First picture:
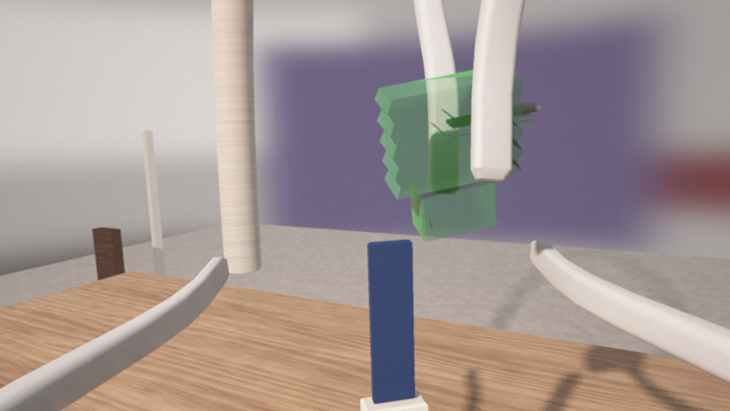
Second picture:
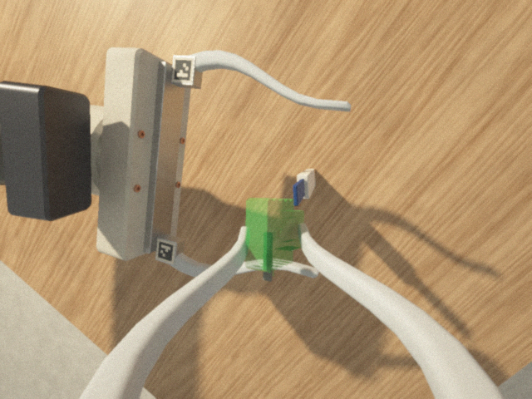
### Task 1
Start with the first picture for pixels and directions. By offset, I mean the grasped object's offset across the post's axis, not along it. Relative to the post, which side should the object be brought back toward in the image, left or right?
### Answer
Left
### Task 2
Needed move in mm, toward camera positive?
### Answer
5.0 mm
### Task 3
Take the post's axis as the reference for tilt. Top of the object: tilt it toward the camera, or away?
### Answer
Away
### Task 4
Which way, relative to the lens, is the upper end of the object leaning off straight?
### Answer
Toward the lens
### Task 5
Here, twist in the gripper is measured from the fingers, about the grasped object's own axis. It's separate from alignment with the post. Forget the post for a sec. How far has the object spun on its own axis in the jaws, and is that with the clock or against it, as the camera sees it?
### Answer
5 degrees with the clock
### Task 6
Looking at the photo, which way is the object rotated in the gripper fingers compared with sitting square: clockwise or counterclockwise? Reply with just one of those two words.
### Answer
clockwise
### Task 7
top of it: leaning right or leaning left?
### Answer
left
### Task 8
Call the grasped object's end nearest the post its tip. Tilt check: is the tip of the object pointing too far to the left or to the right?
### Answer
right
